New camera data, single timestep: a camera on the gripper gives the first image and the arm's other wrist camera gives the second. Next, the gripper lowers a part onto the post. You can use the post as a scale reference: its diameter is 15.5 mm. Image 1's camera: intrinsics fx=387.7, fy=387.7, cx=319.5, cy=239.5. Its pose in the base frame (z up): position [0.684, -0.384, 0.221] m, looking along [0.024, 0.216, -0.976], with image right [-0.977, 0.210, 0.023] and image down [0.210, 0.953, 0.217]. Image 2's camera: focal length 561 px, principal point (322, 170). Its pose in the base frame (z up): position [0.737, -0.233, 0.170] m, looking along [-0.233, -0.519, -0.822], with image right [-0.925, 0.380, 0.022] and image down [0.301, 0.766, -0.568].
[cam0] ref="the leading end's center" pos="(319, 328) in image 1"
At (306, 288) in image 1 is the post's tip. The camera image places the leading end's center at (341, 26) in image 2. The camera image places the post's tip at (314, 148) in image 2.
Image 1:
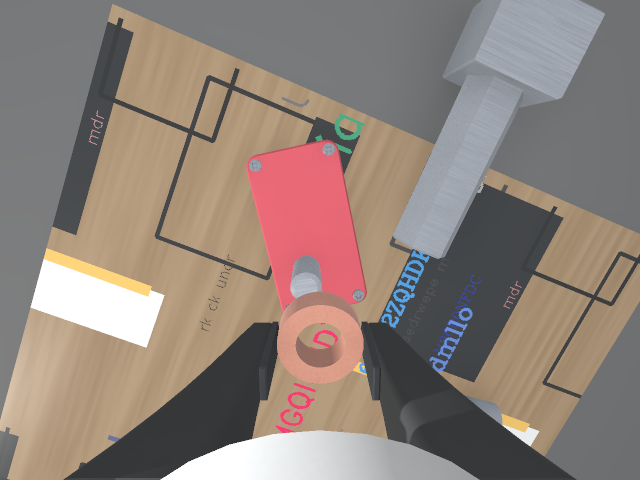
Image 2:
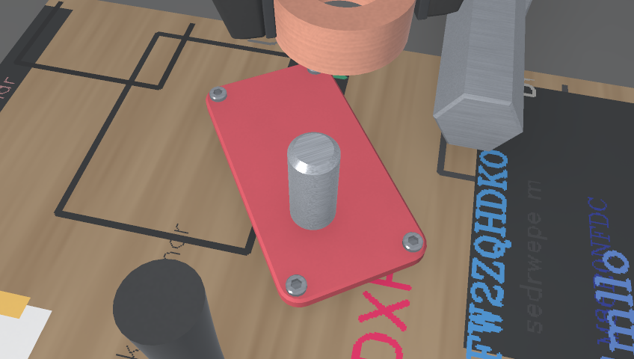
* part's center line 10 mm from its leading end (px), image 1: (320, 341)
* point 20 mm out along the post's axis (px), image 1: (305, 304)
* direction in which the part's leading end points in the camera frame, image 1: [-0.03, -0.24, 0.97]
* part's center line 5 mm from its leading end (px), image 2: (342, 8)
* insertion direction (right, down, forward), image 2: [-0.02, 0.57, 0.82]
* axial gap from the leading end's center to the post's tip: 44.1 mm
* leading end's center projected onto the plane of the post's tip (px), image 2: (333, 146)
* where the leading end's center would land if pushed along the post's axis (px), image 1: (317, 288)
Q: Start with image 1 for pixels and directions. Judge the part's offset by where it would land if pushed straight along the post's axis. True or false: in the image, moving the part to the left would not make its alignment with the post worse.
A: True
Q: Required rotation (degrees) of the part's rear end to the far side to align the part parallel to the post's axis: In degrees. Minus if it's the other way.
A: -1.4
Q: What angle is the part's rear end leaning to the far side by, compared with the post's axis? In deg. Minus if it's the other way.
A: +1.4
